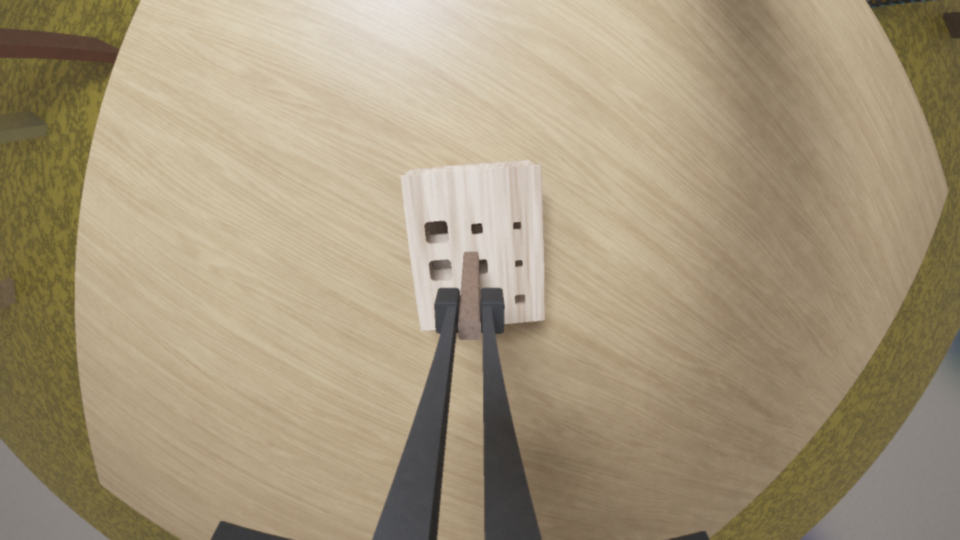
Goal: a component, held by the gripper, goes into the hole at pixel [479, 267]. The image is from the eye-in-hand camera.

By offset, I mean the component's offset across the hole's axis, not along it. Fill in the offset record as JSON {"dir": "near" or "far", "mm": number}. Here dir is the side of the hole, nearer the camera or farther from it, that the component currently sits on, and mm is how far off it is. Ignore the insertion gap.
{"dir": "near", "mm": 8.5}
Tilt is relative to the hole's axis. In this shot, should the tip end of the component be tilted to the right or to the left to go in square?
It should be tilted to the left.
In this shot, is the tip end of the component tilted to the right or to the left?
It's tilted to the right.
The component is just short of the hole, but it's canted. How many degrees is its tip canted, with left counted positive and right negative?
-2°
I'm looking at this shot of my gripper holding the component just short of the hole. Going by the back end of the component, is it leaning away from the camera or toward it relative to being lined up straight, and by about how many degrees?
Away from the camera, 2°
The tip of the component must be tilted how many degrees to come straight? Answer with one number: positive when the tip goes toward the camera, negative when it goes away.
-2°
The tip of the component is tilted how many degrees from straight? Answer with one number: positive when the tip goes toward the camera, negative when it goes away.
+2°
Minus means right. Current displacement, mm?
4.3 mm
